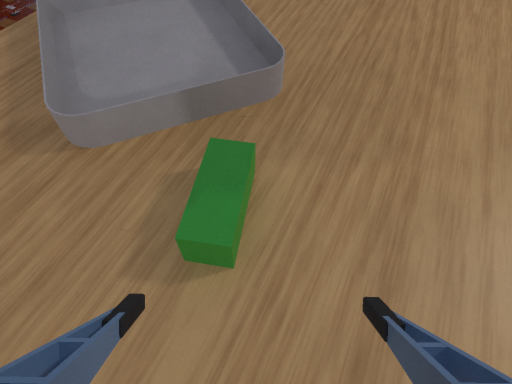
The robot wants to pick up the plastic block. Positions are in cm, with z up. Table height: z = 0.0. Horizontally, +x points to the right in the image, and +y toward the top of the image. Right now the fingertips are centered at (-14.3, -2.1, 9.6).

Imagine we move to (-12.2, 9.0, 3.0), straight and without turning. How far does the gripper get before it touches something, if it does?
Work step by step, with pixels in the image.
Path of the gripper's tip: (253, 302) to (280, 187)
Height above the table: 9.6 cm to 3.0 cm
After 11.0 cm, a finger hits the plastic block at (212, 201).
Answer: About 11.0 cm

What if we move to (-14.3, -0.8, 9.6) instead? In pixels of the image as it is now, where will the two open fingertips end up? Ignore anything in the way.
(151, 272) and (356, 275)

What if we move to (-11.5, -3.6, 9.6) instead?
(207, 337) and (437, 340)
